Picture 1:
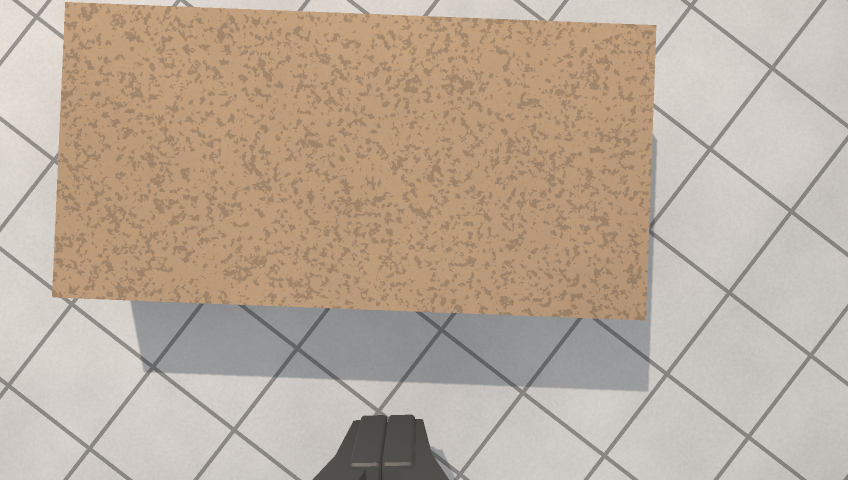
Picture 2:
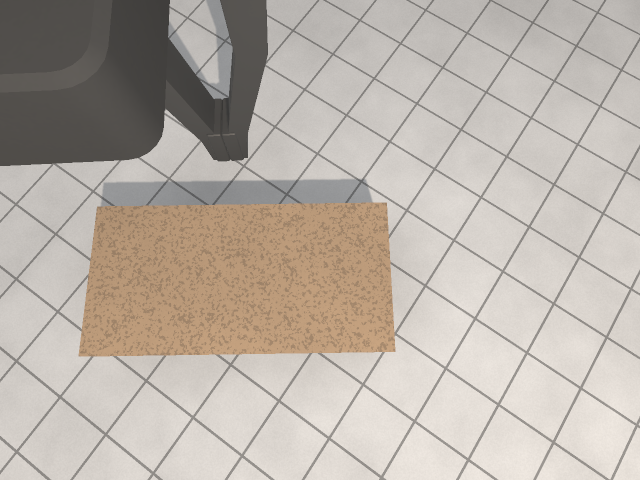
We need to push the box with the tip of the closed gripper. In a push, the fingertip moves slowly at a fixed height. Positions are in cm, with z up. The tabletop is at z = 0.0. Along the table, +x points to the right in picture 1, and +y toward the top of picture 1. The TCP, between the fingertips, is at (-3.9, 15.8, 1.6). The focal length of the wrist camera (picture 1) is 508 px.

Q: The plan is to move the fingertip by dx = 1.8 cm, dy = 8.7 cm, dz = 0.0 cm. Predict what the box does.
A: It slides, and turns counterclockwise by about 35° (seen from above).
